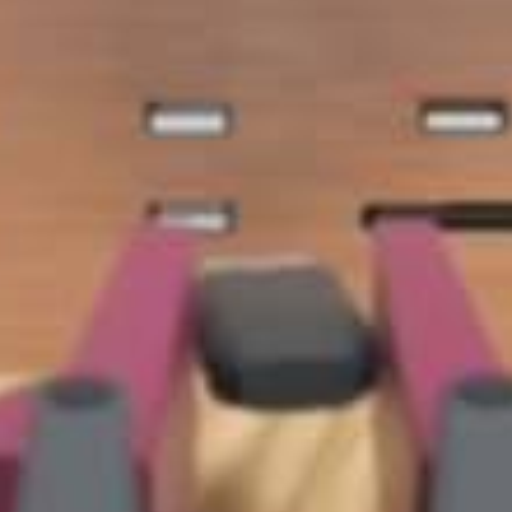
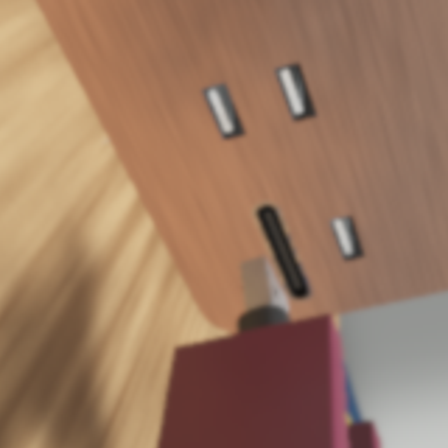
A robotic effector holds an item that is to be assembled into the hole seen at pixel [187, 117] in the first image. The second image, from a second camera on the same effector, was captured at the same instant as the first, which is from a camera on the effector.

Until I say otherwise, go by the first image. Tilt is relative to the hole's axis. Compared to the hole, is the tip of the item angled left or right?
Left.
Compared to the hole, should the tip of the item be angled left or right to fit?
Right.
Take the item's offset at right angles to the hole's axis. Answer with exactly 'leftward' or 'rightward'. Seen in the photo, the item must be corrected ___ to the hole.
leftward
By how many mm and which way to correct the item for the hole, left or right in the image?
11.4 mm left
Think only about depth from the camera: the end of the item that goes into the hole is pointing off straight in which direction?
Away from the camera
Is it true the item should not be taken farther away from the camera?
Yes
